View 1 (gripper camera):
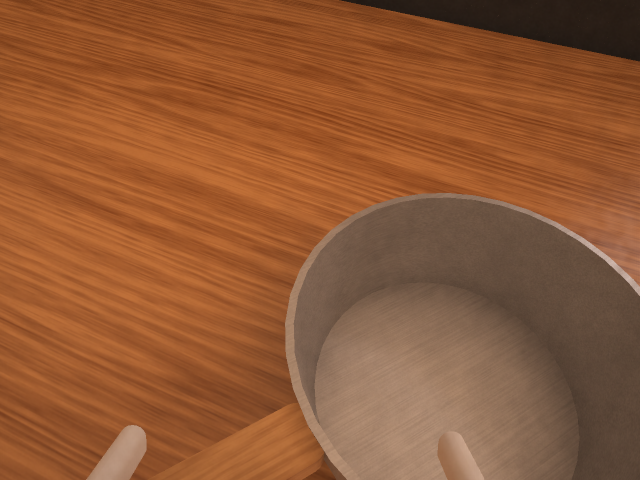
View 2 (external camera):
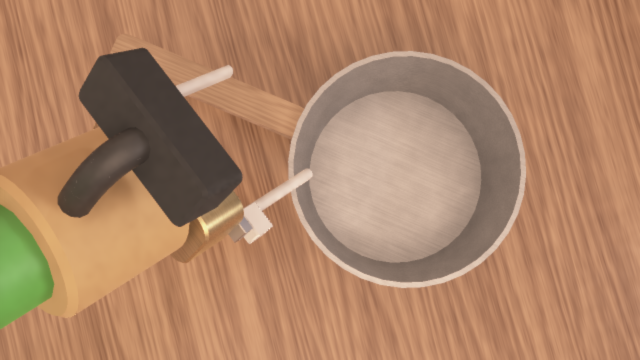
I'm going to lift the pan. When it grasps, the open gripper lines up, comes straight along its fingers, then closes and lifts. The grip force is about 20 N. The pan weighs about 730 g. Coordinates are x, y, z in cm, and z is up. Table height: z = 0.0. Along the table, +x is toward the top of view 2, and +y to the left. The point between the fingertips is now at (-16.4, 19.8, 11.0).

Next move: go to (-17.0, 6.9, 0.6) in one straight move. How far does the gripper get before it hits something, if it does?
About 6.7 cm

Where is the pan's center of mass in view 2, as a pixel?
(389, 169)
